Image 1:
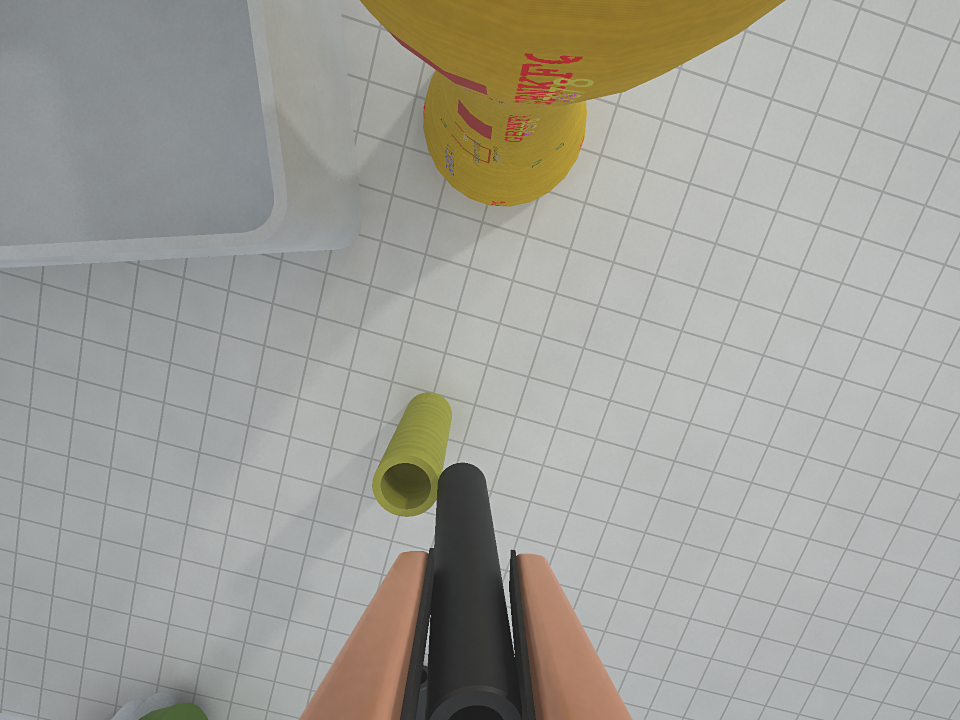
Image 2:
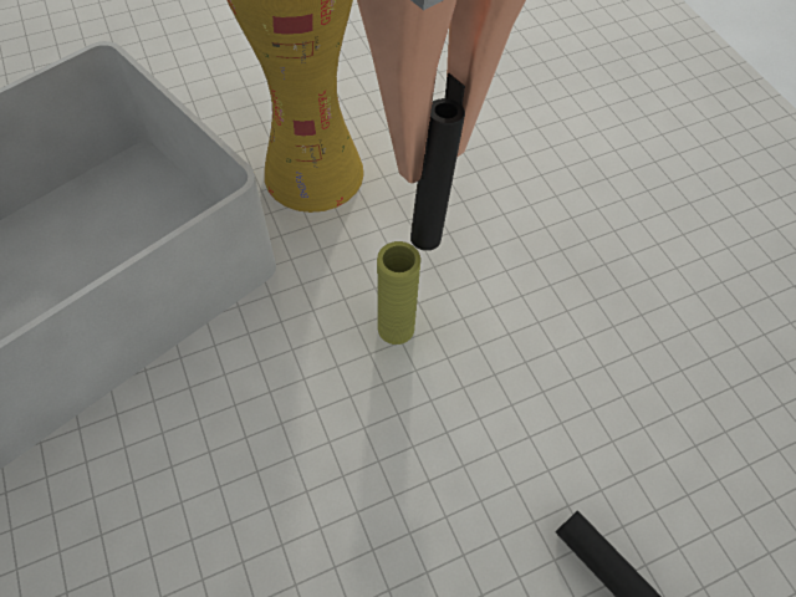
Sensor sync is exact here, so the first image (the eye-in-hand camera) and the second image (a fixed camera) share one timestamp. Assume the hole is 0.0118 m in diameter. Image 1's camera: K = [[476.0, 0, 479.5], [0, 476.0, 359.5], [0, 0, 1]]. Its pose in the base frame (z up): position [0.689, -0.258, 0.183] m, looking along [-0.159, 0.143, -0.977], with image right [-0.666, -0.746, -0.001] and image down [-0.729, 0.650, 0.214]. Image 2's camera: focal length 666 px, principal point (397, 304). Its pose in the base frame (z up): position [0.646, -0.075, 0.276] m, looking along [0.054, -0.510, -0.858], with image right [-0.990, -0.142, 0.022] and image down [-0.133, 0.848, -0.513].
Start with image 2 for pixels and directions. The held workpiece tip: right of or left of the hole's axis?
Right

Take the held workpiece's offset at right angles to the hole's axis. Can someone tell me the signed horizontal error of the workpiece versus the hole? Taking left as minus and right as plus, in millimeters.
+9.1 mm

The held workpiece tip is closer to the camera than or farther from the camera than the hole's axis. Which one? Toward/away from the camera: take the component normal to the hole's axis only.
Farther

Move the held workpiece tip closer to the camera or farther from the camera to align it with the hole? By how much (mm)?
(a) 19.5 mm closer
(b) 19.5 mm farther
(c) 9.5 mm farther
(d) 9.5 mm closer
d

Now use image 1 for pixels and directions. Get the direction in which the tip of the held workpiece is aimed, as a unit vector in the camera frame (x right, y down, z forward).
[-0.06, -0.21, 0.98]

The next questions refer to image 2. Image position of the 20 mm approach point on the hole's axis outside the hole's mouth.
(400, 224)

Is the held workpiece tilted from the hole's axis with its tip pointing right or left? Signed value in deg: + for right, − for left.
-2

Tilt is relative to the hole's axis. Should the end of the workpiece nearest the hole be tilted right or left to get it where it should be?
right

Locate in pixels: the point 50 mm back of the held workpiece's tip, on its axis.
(442, 133)

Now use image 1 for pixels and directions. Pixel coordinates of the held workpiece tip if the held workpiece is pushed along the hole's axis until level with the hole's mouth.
(462, 484)

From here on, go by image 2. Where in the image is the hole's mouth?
(399, 258)

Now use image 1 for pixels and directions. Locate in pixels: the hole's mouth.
(405, 486)

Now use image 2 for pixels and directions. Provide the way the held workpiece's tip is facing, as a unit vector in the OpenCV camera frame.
[-0.07, 0.55, 0.83]

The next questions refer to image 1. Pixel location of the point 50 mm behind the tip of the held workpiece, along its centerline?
(471, 665)

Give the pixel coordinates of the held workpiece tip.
(462, 485)

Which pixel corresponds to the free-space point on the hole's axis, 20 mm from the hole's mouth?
(389, 535)

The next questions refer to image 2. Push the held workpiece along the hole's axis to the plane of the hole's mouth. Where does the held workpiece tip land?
(425, 239)

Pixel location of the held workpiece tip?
(425, 238)

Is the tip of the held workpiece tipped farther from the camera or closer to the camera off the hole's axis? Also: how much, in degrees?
Closer, 3°
